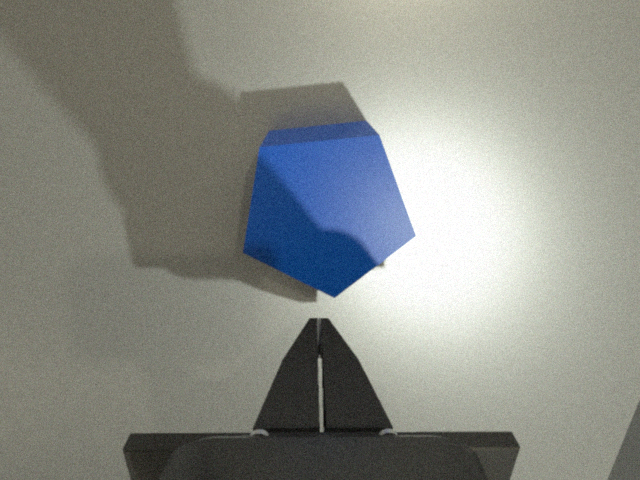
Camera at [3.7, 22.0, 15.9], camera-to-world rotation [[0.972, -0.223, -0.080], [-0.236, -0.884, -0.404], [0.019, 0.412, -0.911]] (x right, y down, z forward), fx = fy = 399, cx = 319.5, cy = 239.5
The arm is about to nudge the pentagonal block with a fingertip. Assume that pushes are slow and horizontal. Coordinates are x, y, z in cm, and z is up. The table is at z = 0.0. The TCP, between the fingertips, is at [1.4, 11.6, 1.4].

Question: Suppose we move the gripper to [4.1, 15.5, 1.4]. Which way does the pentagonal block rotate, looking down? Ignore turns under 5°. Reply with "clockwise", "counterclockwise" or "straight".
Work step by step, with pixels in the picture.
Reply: The push goes from [318, 324] to [363, 232].
In the picture, it goes mostly up.
The center of mass is at [325, 202].
The push's line passes right of the center of mass.
Pushing up, right of the center of mass, turns it counterclockwise.
Answer: counterclockwise

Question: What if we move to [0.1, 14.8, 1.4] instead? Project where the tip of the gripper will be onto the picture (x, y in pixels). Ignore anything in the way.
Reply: [269, 269]

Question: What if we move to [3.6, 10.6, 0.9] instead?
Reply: [371, 326]

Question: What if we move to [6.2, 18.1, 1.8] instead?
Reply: [408, 157]
